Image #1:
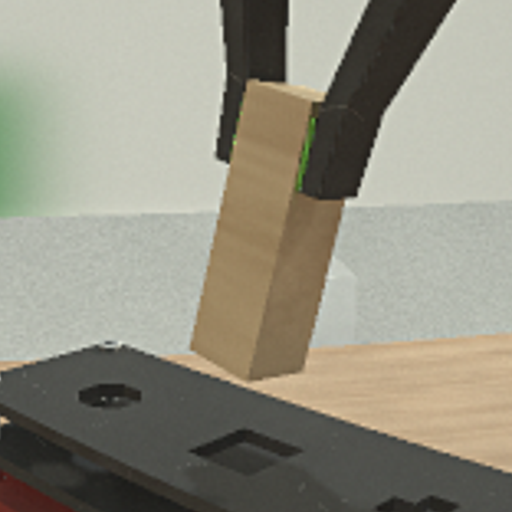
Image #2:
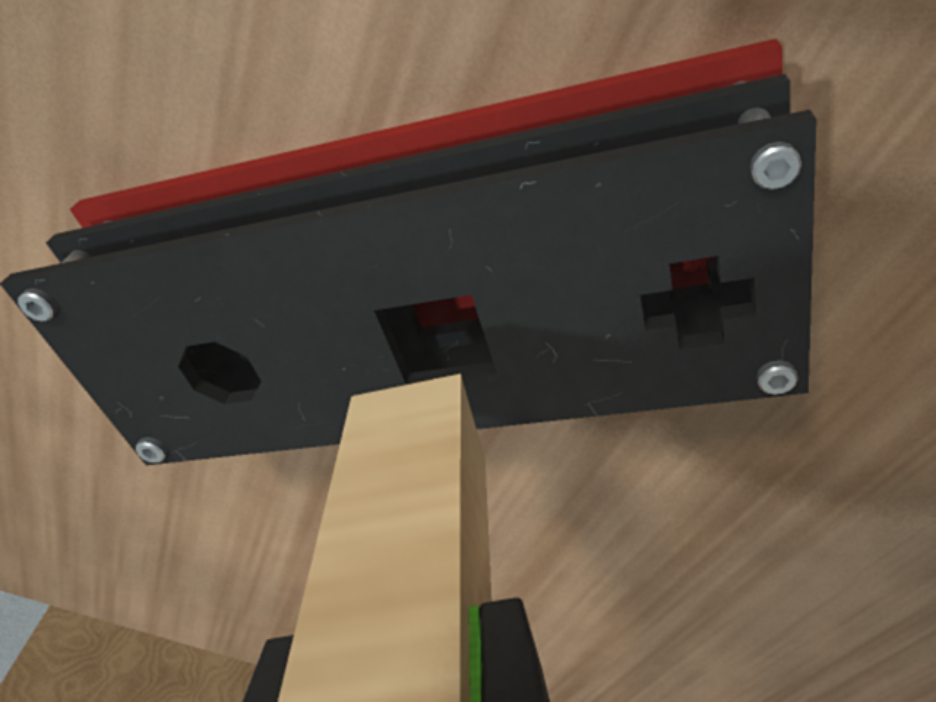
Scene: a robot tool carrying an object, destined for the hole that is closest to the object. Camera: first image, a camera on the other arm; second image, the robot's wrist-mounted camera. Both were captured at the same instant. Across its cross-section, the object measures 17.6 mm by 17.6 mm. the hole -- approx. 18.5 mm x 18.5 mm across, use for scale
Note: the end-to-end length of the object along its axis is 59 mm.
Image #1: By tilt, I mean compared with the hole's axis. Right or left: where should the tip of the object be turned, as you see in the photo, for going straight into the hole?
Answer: right
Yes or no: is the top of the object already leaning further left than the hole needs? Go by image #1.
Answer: no
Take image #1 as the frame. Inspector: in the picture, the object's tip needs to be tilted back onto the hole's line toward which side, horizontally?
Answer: Right
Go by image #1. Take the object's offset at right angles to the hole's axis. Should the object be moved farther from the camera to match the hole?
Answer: Yes
